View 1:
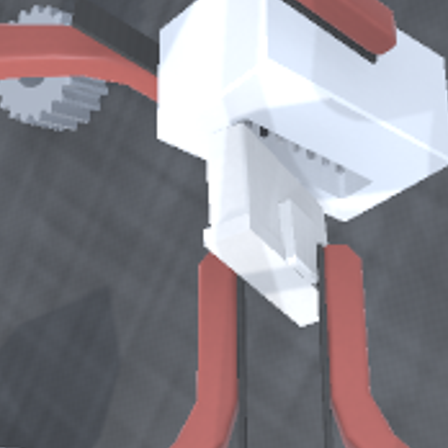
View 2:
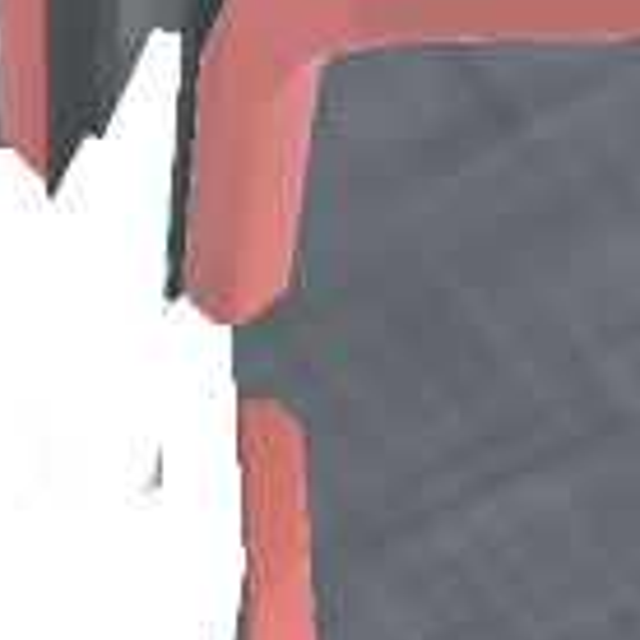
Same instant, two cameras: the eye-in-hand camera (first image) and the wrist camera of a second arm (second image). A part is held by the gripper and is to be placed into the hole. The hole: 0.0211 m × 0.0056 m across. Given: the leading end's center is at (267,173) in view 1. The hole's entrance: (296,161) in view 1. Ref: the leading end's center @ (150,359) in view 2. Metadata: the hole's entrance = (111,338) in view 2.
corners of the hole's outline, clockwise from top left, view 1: (212,139), (243,117), (374,181), (342,199)
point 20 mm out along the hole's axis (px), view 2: (118,103)
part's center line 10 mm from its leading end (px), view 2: (140,250)
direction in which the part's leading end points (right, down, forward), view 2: [0.03, 0.58, 0.82]
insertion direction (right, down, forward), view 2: [-0.06, 0.58, 0.81]
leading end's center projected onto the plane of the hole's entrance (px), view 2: (149,376)
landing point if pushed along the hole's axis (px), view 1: (267,161)
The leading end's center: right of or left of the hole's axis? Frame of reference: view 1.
left
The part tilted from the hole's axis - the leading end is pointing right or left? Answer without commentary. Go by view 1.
left
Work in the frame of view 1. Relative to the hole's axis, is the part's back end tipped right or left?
right
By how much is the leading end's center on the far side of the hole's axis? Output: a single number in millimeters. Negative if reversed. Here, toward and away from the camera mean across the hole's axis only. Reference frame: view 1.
0
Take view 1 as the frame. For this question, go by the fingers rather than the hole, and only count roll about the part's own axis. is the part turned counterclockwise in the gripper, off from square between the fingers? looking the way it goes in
yes
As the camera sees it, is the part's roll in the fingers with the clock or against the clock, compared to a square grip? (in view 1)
against the clock
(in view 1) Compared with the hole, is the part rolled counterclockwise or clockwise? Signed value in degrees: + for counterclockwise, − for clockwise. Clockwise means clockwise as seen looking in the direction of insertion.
-20.1
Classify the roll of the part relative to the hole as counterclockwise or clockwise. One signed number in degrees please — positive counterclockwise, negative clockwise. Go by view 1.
-20.1
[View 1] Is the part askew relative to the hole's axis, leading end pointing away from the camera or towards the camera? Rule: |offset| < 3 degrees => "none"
away
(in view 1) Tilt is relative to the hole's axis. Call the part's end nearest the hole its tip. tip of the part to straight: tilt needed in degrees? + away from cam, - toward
-3.9°
